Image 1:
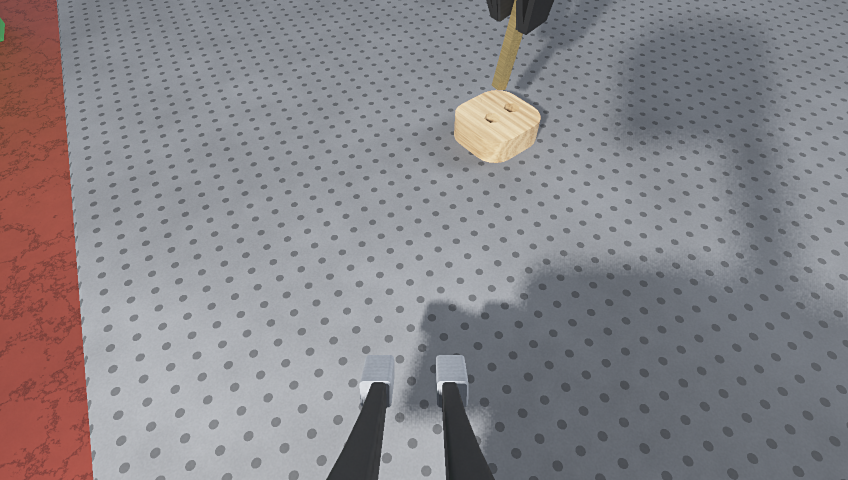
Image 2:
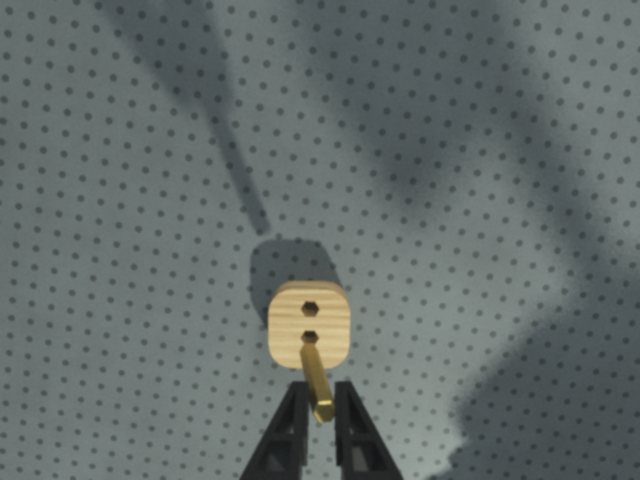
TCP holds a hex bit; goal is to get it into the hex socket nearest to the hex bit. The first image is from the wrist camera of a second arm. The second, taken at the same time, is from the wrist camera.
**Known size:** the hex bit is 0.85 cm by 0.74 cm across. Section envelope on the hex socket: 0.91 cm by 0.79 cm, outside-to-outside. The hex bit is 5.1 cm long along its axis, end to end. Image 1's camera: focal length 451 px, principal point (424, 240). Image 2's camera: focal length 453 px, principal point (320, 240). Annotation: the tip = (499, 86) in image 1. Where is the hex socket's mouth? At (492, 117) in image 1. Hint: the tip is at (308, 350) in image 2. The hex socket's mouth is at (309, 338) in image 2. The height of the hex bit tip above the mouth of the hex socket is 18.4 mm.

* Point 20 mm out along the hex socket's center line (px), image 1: (496, 84)
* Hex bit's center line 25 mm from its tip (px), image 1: (512, 40)
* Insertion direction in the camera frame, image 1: [0.01, 0.62, 0.78]
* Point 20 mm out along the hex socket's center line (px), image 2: (308, 356)
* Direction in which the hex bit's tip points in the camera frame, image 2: [-0.13, -0.16, 0.98]
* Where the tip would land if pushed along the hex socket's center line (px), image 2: (309, 334)
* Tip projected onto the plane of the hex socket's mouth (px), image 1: (495, 116)

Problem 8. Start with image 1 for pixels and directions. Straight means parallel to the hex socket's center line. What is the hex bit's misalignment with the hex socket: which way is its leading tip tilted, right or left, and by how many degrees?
Left, 7.1 degrees

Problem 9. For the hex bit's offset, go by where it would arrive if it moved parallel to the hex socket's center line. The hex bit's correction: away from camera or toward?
Toward the camera.

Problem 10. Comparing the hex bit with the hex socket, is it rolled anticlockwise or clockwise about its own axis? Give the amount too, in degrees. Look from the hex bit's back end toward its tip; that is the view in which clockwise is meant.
Anticlockwise, 1.0°

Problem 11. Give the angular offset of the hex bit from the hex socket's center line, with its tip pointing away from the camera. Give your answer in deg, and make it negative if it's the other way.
3.1

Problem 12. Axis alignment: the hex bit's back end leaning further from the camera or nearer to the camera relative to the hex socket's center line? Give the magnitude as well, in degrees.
Nearer, 3.1°

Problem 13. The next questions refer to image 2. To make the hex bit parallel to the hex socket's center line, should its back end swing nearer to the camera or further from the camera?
Further
